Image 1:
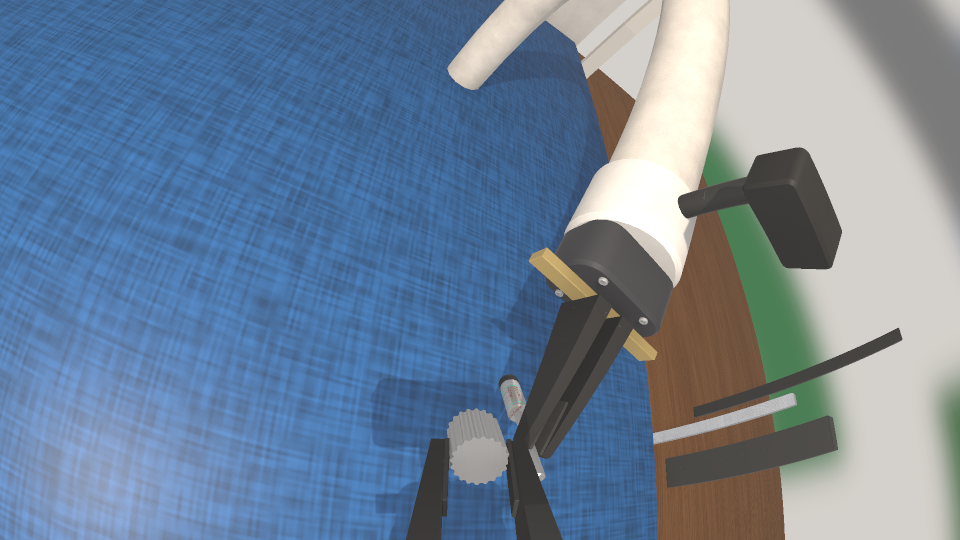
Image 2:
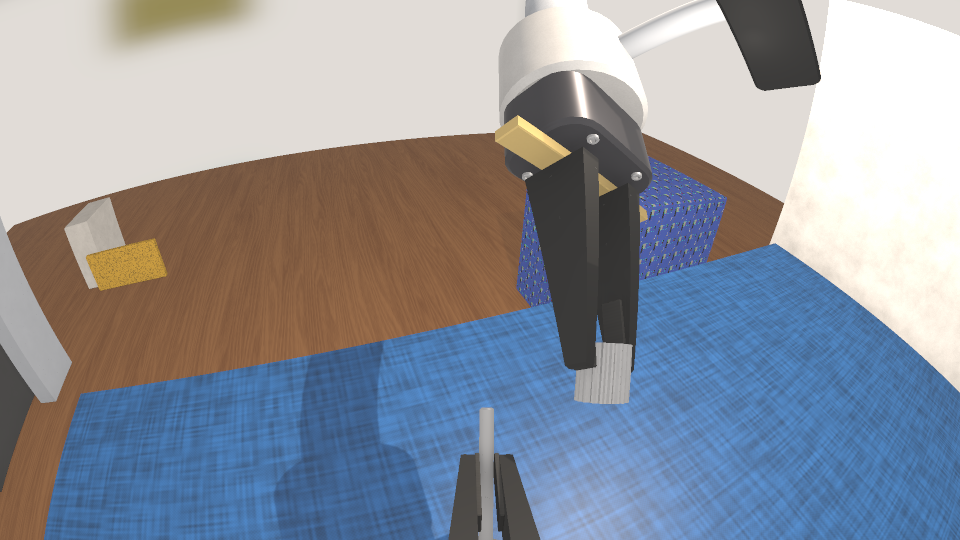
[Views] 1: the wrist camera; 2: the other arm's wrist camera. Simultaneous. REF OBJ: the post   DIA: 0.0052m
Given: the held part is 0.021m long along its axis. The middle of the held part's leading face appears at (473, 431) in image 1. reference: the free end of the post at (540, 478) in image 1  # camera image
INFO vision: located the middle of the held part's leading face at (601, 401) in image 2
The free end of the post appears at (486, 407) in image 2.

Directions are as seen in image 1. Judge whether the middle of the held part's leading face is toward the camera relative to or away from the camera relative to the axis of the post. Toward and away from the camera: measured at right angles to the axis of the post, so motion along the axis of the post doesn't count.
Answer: Toward

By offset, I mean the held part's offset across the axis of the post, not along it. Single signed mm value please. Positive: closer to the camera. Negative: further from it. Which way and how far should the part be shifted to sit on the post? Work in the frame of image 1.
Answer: -35.1

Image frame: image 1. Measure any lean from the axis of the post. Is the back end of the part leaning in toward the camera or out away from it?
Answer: toward

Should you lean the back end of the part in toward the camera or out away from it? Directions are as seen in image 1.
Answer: away

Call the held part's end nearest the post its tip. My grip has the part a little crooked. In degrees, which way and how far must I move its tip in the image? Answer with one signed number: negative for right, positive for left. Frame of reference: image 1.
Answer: -3°

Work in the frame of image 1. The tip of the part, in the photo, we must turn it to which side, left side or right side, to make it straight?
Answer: right
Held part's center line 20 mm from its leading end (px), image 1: (479, 460)
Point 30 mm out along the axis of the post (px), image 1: (557, 529)
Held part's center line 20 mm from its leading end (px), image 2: (605, 346)
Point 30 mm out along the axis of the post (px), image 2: (487, 324)
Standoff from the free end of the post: 1.4 mm
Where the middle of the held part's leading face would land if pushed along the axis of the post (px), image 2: (601, 405)
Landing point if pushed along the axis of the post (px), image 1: (473, 429)

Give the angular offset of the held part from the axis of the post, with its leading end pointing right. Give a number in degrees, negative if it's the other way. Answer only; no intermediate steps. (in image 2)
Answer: -5

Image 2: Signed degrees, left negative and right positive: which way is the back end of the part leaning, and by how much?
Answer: +5°

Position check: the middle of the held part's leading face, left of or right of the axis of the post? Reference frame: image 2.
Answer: Right

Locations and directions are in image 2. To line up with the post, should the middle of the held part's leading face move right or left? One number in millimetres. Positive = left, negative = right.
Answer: 40.8
